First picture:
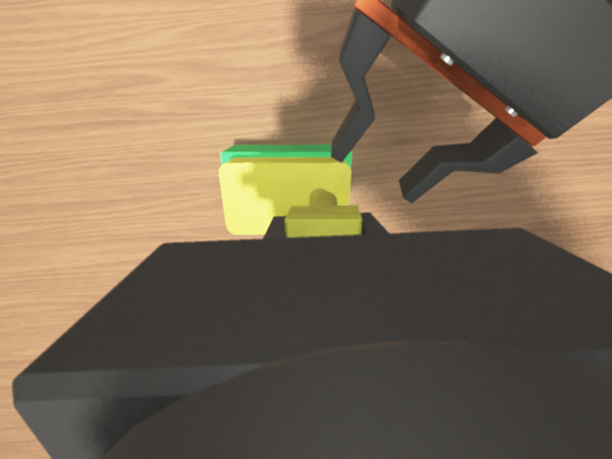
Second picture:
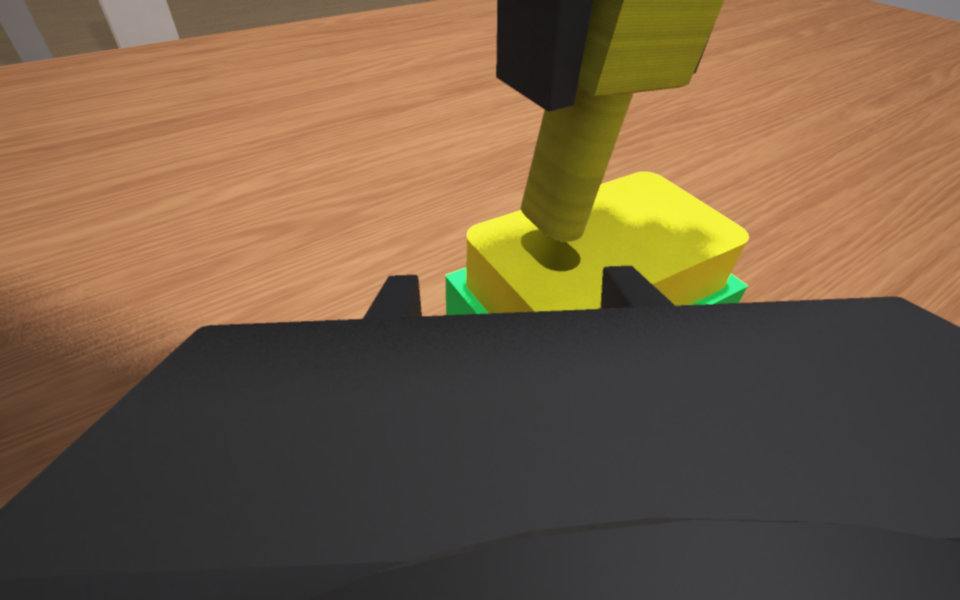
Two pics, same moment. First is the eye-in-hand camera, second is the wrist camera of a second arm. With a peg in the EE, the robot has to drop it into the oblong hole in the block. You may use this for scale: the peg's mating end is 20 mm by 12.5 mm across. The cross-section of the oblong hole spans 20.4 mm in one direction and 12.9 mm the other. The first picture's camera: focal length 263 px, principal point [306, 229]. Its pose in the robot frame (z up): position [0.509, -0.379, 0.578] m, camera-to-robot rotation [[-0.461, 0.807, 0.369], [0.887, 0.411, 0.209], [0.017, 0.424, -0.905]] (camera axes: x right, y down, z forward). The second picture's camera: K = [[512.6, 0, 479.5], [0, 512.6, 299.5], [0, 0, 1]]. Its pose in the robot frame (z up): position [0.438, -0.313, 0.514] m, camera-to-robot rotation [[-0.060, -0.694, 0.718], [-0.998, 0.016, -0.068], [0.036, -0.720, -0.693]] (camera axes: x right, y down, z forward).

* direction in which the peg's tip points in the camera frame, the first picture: [0.09, -0.38, 0.92]
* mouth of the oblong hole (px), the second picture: [550, 249]
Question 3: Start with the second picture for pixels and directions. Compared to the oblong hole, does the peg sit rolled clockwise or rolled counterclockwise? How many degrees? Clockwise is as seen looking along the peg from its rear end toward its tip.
counterclockwise, 2 degrees
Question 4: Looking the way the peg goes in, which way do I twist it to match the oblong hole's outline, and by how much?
Clockwise, 2°
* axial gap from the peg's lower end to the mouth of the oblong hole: 12.4 mm
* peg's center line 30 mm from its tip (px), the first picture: [325, 226]
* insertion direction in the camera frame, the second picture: [-0.04, 0.72, 0.69]
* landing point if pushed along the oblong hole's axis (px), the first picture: [324, 200]
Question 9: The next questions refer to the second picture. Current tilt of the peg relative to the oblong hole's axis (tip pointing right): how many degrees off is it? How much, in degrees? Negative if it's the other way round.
-7
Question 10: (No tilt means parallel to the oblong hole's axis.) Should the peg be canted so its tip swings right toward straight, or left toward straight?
Right
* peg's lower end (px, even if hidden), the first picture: [326, 207]
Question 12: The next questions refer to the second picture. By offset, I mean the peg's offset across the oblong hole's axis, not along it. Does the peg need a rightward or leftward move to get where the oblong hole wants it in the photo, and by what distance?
Rightward, 1.1 mm
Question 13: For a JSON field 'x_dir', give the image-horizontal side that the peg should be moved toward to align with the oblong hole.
right
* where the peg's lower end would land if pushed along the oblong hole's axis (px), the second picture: [545, 256]
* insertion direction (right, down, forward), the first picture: [-0.02, -0.42, 0.91]
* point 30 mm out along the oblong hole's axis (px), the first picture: [323, 223]
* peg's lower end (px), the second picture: [551, 220]
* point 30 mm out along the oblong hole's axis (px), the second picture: [565, 155]
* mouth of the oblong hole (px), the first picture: [319, 204]
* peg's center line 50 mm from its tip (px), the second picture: [611, 17]
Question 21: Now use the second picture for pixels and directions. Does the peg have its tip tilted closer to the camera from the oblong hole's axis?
yes
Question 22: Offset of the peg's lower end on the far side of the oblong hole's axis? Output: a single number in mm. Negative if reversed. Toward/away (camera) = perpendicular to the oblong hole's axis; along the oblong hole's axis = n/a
-3.6
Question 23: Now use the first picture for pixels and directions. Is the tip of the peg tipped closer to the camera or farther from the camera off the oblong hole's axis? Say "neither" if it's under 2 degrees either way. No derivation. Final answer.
farther
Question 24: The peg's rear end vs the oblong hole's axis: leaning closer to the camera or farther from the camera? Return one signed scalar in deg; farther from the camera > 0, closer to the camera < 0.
-4
